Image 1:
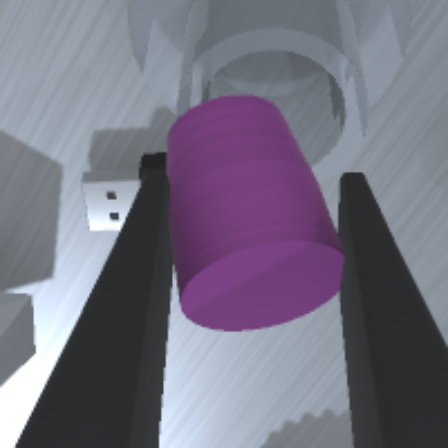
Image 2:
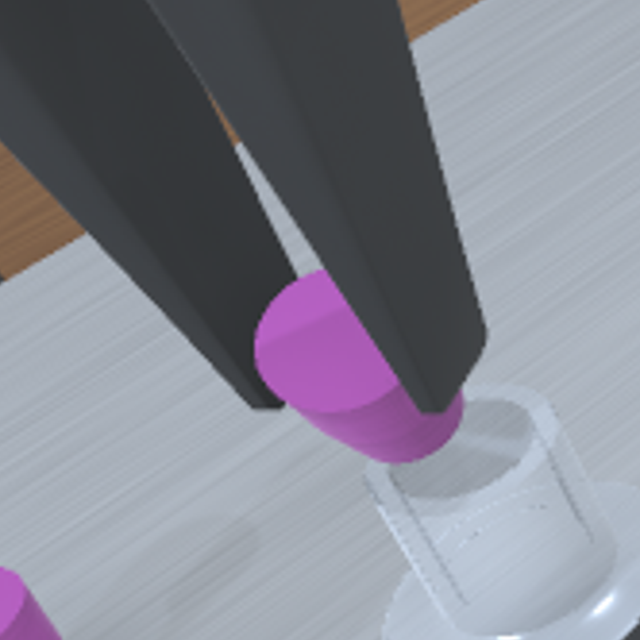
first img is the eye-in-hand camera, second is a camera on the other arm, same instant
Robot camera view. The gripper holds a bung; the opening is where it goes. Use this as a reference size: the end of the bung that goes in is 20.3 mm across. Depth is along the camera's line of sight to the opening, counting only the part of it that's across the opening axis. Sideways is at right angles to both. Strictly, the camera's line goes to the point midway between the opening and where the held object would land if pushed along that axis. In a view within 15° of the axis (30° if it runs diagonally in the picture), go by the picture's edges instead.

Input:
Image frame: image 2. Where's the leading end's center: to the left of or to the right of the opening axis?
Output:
left

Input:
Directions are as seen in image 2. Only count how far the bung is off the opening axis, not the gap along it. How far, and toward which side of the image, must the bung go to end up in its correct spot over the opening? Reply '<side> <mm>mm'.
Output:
right 4mm

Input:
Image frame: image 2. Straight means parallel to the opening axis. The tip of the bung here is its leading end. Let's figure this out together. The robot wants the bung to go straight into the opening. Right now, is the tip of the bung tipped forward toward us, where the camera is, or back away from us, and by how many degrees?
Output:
Back away from us, 25 degrees.

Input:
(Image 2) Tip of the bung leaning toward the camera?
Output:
No

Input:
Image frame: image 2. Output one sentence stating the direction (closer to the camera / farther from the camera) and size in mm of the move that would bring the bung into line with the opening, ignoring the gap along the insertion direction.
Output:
Move it 5 mm closer to the camera.
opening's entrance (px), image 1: [272, 115]
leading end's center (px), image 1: [225, 133]
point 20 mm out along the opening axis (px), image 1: [275, 193]
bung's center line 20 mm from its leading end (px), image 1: [257, 257]
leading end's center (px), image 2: [404, 410]
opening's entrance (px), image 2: [461, 448]
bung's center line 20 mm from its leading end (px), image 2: [352, 351]
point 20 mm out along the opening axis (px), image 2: [404, 344]
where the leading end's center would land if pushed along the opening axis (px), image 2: [422, 442]
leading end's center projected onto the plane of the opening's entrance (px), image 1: [226, 110]
